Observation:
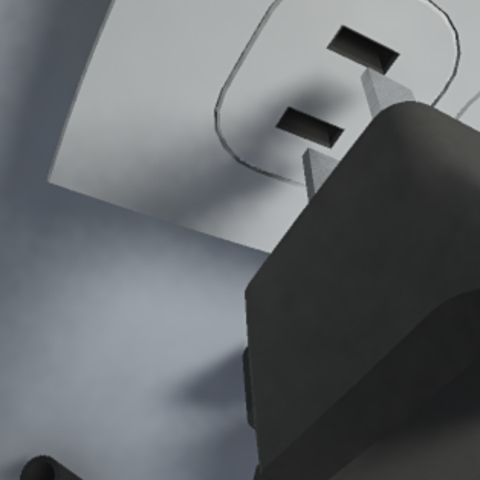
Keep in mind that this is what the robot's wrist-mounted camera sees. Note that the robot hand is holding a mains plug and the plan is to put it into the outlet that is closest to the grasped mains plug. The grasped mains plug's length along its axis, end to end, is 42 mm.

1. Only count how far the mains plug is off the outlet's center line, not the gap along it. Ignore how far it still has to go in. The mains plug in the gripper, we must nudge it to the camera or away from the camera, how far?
To the camera, 1.9 mm.

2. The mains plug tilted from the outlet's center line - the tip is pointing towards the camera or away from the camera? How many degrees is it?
away, 1.2 degrees

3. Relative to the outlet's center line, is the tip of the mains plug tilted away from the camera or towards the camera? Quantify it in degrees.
away, 1.2 degrees

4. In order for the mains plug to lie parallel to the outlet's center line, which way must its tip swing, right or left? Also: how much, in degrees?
right, 0.4 degrees

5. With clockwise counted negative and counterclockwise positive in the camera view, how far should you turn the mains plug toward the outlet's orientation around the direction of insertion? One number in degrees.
+2.1°

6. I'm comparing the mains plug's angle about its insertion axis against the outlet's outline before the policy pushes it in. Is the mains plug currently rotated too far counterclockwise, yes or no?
No.

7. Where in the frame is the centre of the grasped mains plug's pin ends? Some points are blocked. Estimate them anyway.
(354, 121)

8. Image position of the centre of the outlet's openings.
(335, 90)

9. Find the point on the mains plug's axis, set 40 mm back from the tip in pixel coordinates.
(438, 428)

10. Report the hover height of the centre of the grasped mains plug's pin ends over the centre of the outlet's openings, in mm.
4.4 mm

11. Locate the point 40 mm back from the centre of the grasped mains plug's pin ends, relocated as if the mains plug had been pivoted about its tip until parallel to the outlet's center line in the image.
(435, 433)

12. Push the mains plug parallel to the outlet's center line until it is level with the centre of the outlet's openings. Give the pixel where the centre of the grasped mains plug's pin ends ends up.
(350, 100)

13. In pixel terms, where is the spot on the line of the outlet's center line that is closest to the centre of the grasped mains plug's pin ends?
(340, 111)
